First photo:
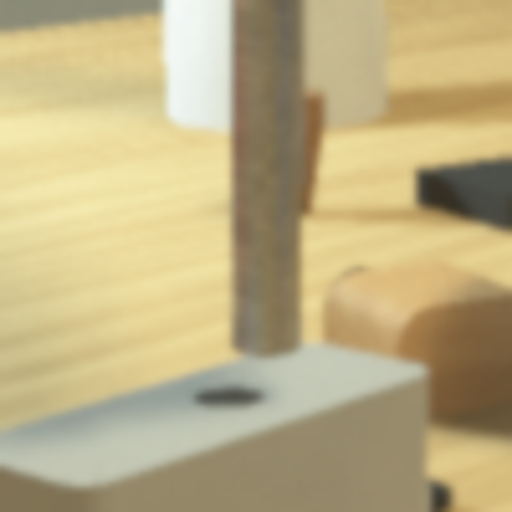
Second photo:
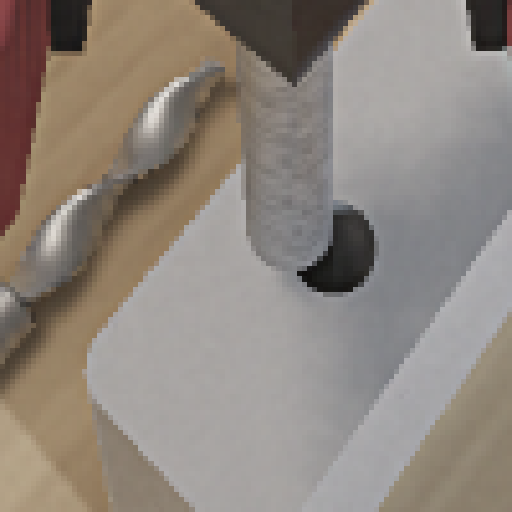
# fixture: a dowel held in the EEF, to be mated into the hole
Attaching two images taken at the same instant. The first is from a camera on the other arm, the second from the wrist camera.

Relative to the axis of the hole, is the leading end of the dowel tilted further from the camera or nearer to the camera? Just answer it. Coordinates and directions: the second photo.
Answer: nearer

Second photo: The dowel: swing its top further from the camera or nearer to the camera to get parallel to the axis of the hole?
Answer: nearer

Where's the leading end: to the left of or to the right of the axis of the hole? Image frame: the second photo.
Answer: left

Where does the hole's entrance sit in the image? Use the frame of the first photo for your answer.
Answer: x=230, y=397

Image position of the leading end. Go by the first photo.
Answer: x=266, y=345

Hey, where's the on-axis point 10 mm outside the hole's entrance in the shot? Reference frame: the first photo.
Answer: x=227, y=314

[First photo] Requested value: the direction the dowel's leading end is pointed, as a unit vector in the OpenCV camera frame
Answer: [-0.02, 0.96, 0.29]

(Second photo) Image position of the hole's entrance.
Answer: x=332, y=246

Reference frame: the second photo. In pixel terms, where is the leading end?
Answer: x=289, y=224

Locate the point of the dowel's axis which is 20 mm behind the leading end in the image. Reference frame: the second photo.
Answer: x=285, y=114

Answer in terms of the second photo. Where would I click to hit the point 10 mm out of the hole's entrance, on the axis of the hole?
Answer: x=336, y=205

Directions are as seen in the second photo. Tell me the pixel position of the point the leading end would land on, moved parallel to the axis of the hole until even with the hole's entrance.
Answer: x=288, y=249

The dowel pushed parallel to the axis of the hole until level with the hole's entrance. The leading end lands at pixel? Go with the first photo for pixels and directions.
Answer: x=267, y=396
